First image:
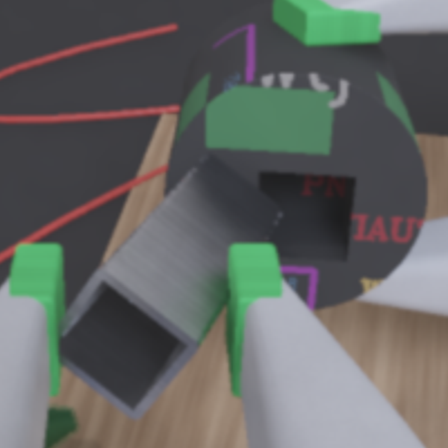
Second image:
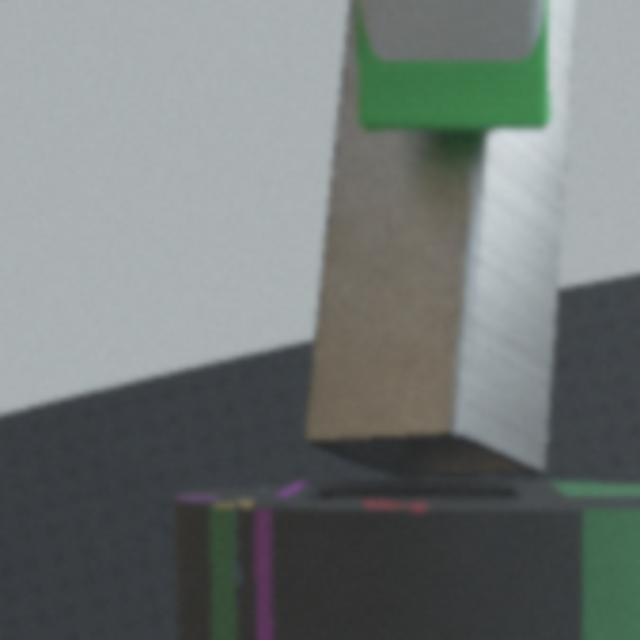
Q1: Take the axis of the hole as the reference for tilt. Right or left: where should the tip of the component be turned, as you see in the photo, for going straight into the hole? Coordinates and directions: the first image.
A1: left
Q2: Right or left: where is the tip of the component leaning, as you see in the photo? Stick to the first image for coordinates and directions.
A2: right
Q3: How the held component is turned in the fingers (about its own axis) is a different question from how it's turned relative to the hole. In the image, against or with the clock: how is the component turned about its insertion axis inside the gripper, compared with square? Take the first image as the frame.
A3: with the clock
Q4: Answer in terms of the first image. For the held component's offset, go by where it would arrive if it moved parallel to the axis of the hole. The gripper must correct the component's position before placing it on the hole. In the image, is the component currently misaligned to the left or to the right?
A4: To the left
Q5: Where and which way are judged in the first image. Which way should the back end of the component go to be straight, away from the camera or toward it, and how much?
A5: Away from the camera, 6 degrees.
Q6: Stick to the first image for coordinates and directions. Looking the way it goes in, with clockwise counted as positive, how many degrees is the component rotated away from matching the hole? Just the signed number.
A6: +31
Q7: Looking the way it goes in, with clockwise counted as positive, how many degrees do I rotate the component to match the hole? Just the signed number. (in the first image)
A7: -31
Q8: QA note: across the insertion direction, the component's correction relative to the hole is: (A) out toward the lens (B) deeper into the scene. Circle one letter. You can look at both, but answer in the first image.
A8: B
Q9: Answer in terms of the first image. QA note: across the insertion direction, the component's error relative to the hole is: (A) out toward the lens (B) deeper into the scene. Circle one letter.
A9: A
